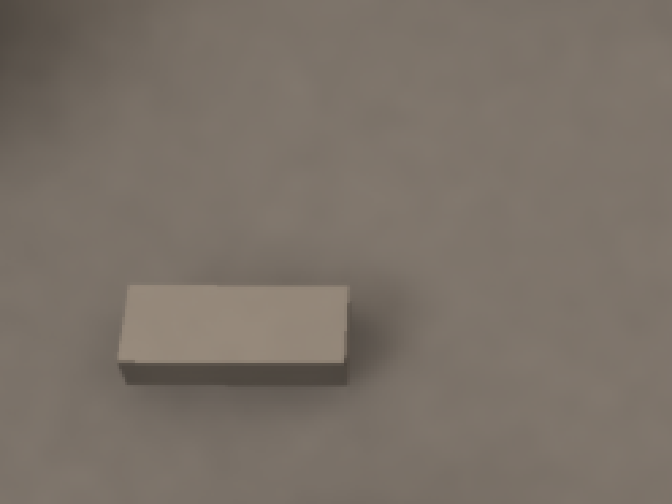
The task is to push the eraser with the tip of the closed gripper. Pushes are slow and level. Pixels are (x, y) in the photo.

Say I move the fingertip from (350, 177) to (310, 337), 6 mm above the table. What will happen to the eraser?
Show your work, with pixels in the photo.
In the photo, it goes mostly down.
The center of mass is at (238, 335).
The push's line passes right of the center of mass.
Pushing down, right of the center of mass, turns it clockwise.
Answer: It slides, and turns clockwise by about 30° (seen from above).
